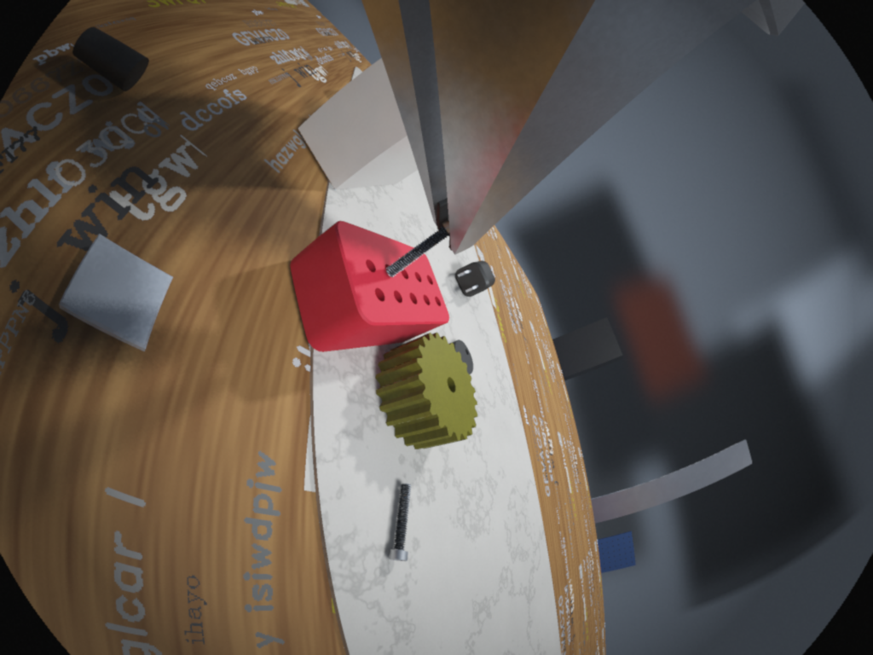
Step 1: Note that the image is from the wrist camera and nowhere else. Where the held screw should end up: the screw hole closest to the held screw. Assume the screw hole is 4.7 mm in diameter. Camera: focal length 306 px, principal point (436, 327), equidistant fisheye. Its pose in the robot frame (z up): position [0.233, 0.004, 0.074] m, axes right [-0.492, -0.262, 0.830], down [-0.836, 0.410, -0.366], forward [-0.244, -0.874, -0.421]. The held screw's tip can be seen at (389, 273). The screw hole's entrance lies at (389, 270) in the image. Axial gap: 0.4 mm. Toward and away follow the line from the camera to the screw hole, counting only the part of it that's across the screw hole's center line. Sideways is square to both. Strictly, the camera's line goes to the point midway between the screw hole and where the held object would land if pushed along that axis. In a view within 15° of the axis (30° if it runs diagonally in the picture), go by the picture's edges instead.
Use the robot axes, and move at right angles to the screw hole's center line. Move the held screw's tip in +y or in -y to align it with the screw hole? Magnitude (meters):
-y, 0.0020 m

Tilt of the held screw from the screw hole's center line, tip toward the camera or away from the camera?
toward

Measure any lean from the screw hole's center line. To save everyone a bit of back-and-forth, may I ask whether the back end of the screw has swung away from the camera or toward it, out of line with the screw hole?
Away

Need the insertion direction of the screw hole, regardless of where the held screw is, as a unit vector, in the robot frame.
[0.00, 0.00, -1.00]

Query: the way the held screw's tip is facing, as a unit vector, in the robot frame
[-0.11, 0.13, -0.99]

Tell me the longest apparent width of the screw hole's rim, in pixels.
14 px

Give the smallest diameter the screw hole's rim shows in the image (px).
6 px

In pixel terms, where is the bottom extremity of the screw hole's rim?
(392, 275)

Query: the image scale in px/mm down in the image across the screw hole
2.9

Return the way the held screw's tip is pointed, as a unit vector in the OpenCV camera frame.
[-0.80, 0.50, 0.33]

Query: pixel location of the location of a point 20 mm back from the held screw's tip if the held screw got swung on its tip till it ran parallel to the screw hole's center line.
(438, 245)

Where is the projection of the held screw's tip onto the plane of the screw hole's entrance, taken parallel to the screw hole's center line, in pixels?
(388, 273)
